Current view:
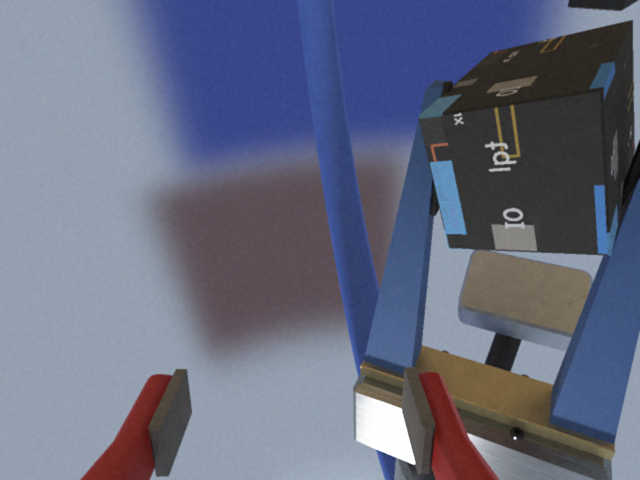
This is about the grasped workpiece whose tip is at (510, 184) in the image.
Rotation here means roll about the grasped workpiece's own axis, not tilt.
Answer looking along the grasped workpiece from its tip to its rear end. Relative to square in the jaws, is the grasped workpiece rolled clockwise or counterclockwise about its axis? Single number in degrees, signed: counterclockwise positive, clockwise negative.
17
